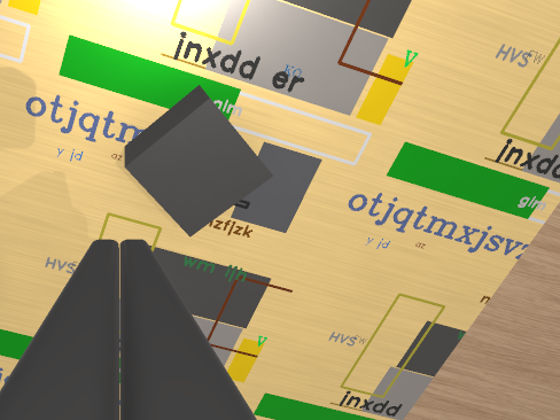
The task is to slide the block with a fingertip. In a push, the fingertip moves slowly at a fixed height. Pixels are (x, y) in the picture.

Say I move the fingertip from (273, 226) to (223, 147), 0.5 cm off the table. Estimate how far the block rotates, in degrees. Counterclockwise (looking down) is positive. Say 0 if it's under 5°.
21
